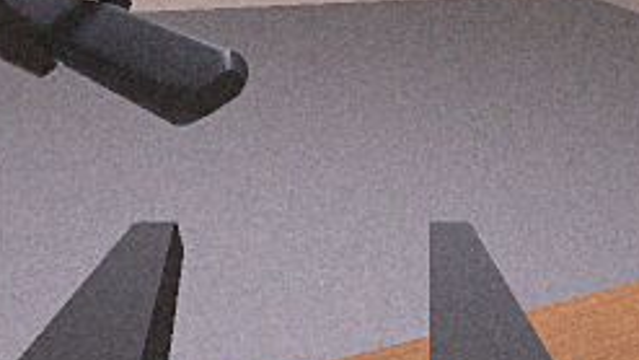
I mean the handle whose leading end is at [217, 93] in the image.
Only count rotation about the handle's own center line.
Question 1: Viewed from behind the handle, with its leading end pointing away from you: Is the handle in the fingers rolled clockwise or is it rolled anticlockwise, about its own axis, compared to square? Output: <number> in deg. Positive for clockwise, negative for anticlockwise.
-8
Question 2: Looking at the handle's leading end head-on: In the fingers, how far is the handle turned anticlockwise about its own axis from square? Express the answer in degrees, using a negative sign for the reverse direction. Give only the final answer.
-8
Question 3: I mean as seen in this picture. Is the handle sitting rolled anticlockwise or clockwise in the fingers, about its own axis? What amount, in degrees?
8 degrees clockwise
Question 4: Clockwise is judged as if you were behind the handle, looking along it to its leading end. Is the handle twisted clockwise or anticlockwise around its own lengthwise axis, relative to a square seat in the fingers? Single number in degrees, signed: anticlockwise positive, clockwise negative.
+8
